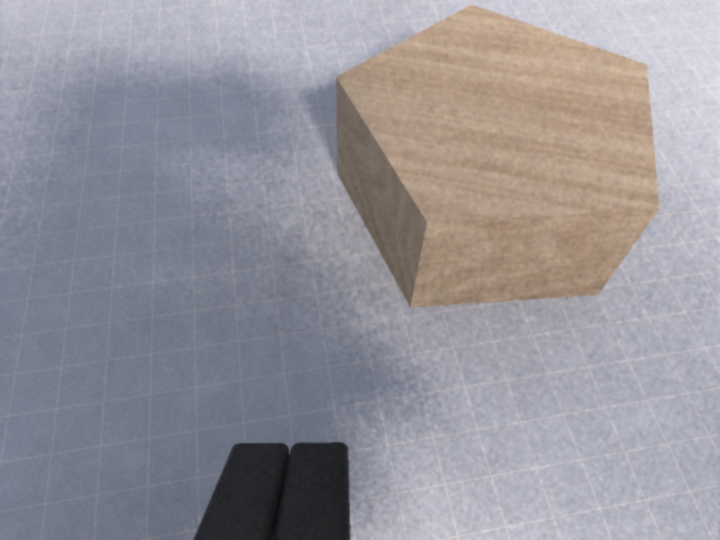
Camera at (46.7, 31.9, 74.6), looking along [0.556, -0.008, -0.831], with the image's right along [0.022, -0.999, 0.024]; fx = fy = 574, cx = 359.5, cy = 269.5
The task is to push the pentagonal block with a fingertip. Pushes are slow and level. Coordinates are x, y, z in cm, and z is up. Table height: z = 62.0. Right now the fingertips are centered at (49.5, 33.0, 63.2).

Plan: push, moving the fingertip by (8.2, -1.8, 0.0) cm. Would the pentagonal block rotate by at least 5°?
Yes.

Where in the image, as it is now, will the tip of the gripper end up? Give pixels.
(384, 166)

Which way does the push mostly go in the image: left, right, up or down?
up

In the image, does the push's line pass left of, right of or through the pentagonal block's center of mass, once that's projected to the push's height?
Left of it
